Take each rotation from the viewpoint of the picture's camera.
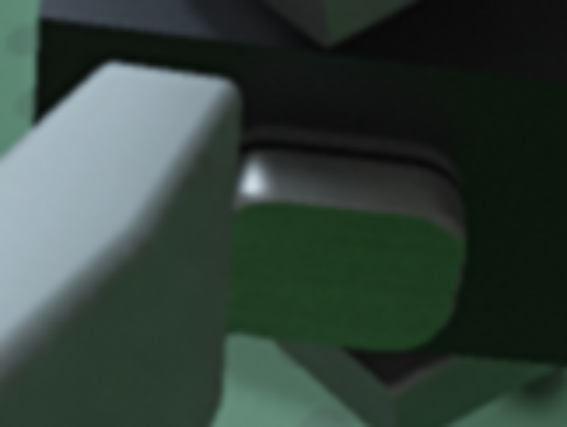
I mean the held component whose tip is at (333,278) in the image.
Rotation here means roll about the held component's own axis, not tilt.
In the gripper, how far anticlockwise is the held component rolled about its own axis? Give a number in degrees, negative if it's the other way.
-16
